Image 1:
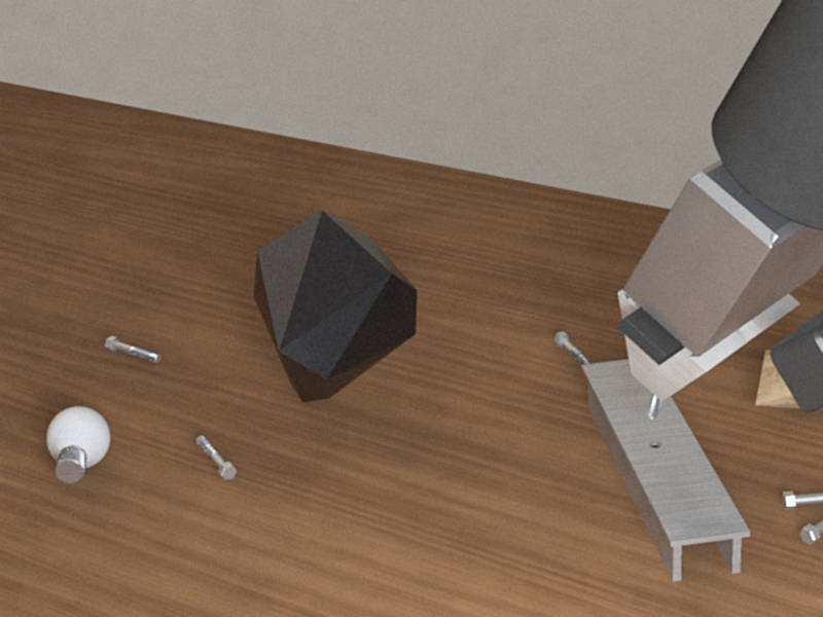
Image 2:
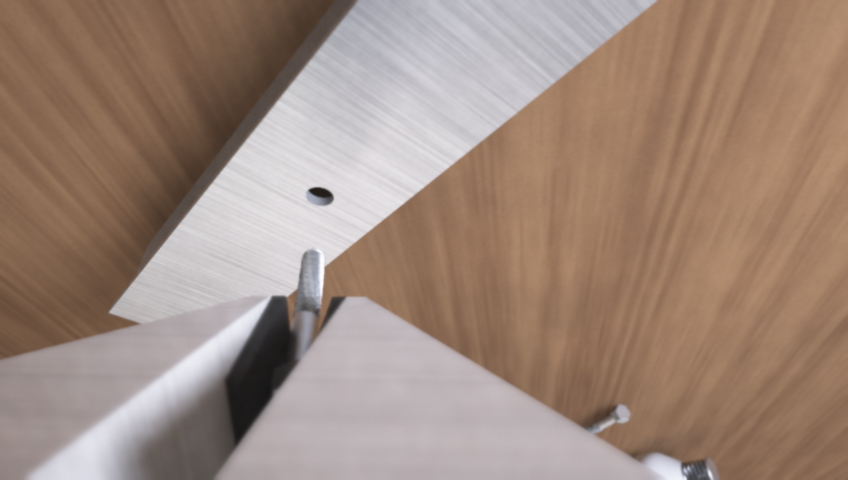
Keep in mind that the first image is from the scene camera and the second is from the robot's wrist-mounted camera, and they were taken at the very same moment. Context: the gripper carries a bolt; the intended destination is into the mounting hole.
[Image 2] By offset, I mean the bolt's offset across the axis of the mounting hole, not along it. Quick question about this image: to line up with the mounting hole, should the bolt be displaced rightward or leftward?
It should be displaced leftward.

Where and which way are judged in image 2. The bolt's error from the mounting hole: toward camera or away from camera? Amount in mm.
Away from camera, 1.1 mm.

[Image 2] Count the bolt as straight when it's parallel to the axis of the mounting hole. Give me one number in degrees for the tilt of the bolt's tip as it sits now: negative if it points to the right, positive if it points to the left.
+2°

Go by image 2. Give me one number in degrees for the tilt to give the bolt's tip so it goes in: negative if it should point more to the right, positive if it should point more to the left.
-2°

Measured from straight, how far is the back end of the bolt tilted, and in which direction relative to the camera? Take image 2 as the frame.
21°, toward the camera
